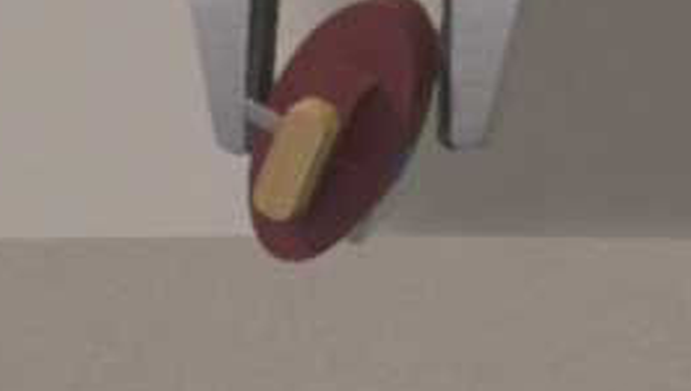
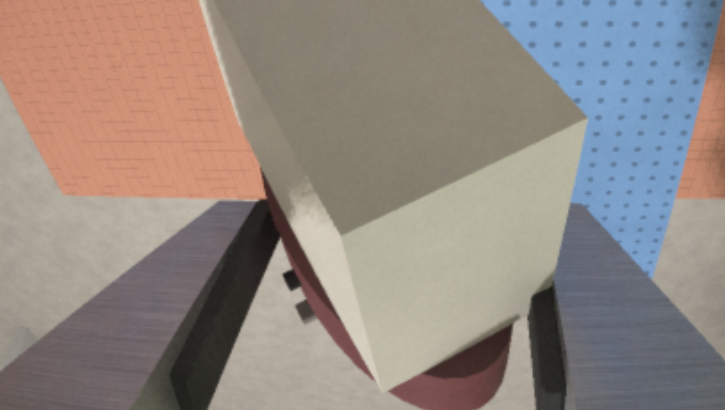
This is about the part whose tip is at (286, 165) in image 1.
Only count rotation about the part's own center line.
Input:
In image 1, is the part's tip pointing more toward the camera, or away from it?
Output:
toward

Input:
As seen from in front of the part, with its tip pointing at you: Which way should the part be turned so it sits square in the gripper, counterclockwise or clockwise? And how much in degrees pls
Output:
counterclockwise, 31.4°

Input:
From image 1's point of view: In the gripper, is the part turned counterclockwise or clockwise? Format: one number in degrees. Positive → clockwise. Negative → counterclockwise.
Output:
31.4

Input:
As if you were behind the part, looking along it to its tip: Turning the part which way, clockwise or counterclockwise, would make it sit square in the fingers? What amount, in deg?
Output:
clockwise, 31.4°
